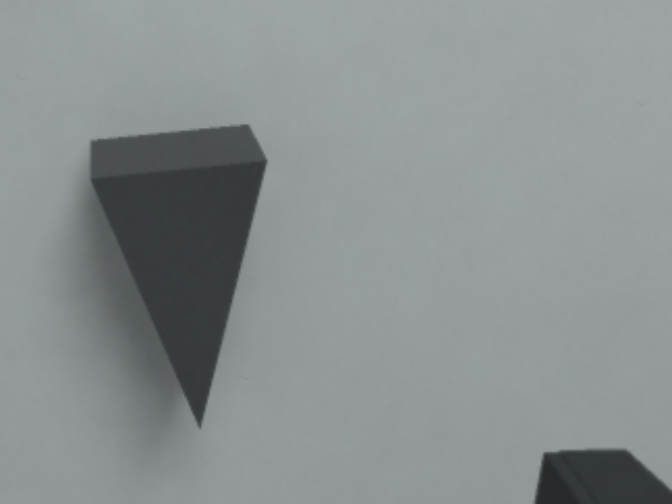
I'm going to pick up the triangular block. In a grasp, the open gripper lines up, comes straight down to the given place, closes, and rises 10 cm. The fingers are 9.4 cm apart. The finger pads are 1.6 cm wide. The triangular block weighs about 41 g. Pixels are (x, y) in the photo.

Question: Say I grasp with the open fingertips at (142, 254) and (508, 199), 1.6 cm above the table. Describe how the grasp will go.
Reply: A finger hits the triangular block on the way in.
